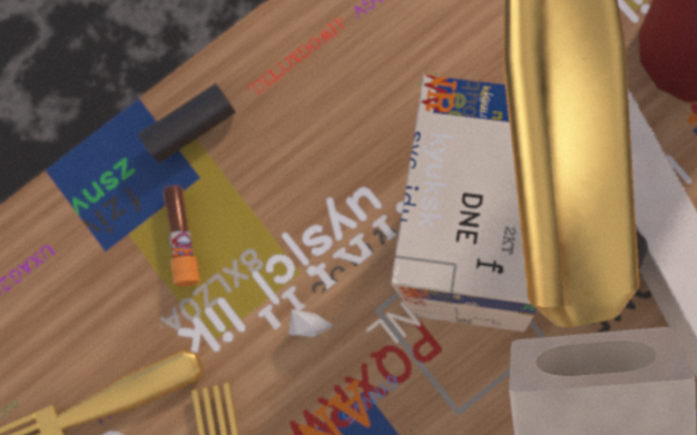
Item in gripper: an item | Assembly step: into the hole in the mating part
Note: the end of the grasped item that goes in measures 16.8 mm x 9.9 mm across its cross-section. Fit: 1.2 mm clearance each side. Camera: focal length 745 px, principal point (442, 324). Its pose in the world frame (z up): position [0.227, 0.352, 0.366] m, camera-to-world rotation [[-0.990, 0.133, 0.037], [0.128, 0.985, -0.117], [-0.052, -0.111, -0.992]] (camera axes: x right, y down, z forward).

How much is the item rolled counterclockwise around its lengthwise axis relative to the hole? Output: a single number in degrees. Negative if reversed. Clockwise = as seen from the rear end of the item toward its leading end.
20.5

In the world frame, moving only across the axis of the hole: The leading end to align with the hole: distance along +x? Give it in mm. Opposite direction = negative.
-2

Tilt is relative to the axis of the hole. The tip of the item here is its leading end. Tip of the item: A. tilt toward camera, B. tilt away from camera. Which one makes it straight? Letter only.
B

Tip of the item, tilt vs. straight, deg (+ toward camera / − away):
2.8°

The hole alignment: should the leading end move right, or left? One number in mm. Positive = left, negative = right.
-1

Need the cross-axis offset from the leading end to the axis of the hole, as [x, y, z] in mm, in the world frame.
[-2.1, -2.8, -5.5]

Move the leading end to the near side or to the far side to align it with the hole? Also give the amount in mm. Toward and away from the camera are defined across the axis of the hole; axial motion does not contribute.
Far side, 6 mm

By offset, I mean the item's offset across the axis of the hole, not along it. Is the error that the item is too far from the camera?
No

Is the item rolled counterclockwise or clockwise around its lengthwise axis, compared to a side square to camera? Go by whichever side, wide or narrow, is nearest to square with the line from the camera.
Counterclockwise

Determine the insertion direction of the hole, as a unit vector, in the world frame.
[0.00, 0.89, -0.46]

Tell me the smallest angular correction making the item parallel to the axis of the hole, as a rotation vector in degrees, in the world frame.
[-3, 0, 0]
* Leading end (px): (585, 317)
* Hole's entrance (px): (595, 357)
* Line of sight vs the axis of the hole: 65.6 degrees
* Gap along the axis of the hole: 10 mm
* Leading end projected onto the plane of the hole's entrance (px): (589, 375)
